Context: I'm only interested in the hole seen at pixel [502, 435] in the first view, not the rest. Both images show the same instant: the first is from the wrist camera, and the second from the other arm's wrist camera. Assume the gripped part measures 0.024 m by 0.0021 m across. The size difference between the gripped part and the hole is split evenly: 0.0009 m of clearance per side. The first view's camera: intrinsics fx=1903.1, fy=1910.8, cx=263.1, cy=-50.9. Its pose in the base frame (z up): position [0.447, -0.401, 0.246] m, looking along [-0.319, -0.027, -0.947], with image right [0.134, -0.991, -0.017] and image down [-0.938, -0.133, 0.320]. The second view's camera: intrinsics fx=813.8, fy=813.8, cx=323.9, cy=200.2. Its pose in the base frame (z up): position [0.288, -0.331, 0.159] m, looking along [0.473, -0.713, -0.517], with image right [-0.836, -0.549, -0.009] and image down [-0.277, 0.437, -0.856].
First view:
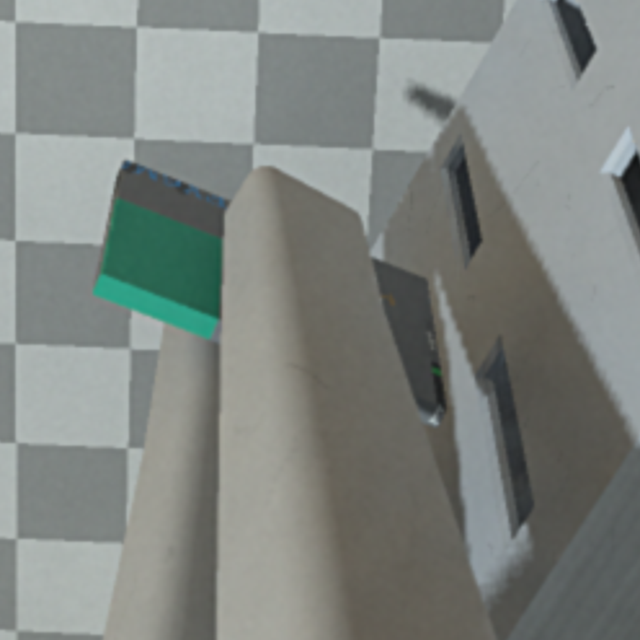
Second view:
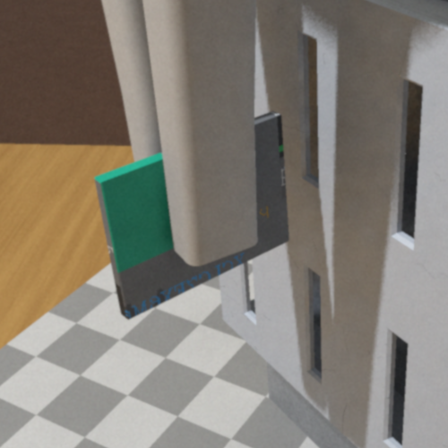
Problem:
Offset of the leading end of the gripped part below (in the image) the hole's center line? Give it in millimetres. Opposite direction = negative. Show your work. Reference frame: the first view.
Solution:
Leading end at (433, 349), hole at (502, 435)
Gap along the axis ≈ 5.9 mm
Pushed straight in, it lands at (489, 375)
Its miss has a component of 50.1 px up in the image
Scale that way ≈ 11.37 px/mm
Offset = 50.1 / 11.37 = 4.4 mm
=> -4.4

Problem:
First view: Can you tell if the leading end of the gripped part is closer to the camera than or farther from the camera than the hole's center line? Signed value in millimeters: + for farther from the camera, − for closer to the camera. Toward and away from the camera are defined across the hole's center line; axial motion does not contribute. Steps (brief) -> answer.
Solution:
The first view: leading end at (433, 349), hole at (502, 435)
The second view: leading end at (282, 178), hole at (308, 112)
Let g be the gap along the axis, d the offset away from the first view's camera, and s the offset downward in the first view
s ≈ -4.4 mm
In the first view it looks 8.7 mm out along the axis: 0.94 g + 0.34 d = 8.7
In the second view it looks 9.0 mm across the axis (down is positive): 1.0 d + 0.06 s = 9.0
Solving: g = 5.9 mm, d = 9.3 mm
=> 9.3

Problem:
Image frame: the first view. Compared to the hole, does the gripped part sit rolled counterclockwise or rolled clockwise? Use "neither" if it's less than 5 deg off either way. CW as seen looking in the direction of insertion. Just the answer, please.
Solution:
neither

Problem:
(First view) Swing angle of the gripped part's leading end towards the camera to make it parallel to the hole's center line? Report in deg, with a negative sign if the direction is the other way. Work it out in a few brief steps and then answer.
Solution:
Leading end at (433, 349)
30 mm back along its center line: (129, 230)
If it were straight, that would be at (137, 213)
The difference has a component of 1.4 px farther from the camera
At about 1.42 px/mm, that's 1.4 / 1.42 = 1.0 mm
Its back end leans asin(1.0 / 30) = 2° that way, so its leading end points closer to the camera
=> -2
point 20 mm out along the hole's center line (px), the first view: (297, 342)
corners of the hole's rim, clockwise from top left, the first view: (498, 341), (530, 507), (506, 544), (478, 374)
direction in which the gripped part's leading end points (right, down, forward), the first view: [0.92, 0.38, 0.11]
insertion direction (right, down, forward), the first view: [0.89, 0.43, 0.13]
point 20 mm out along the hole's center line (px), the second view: (203, 147)
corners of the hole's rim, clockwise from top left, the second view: (299, 34), (314, 41), (316, 184), (303, 176)
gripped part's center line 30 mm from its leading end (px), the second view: (123, 246)
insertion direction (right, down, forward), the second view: [0.79, -0.32, 0.52]
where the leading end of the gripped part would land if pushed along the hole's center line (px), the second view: (310, 167)
